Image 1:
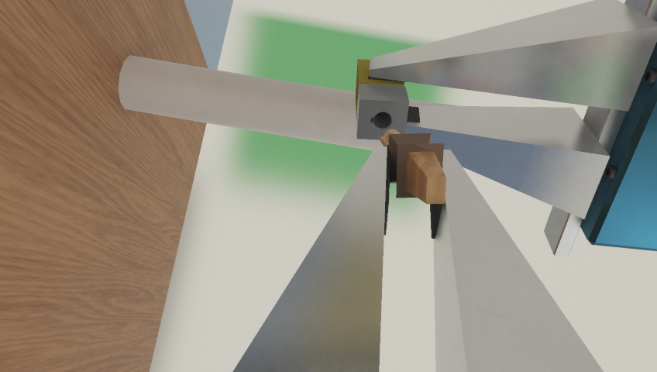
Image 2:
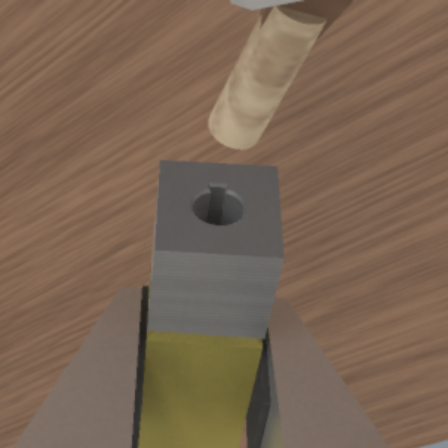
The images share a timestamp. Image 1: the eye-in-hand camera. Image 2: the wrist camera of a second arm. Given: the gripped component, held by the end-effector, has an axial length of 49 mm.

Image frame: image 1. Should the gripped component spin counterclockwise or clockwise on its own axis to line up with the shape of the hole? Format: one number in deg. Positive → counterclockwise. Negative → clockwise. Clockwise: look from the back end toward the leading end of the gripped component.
-3
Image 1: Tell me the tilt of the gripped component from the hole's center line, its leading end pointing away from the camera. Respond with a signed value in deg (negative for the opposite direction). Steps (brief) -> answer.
Leading end at (391, 138)
30 mm back along its center line: (414, 165)
If it were straight, that would be at (400, 195)
The difference has a component of 24.9 px towards the camera
At about 3.49 px/mm, that's 24.9 / 3.49 = 7.1 mm
Its back end leans asin(7.1 / 30) = 14° that way, so its leading end points away from the camera
Final answer: 14
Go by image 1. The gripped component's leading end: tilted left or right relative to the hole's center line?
Left
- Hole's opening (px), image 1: (382, 120)
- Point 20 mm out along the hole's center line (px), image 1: (386, 151)
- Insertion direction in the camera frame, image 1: [0.04, -0.55, 0.84]
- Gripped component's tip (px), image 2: (232, 130)
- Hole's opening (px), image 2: (218, 206)
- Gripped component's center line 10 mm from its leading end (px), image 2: (275, 50)
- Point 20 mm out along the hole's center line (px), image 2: (243, 45)
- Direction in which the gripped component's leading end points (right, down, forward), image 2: [-0.23, 0.53, 0.81]
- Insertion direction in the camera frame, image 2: [0.03, 0.64, 0.77]
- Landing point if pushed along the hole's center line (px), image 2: (218, 219)
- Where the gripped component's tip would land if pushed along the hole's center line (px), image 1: (389, 121)
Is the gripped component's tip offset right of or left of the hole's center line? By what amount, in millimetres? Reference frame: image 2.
Right, 0.2 mm
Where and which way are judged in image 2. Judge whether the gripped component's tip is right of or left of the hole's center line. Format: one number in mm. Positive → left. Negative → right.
-0.2
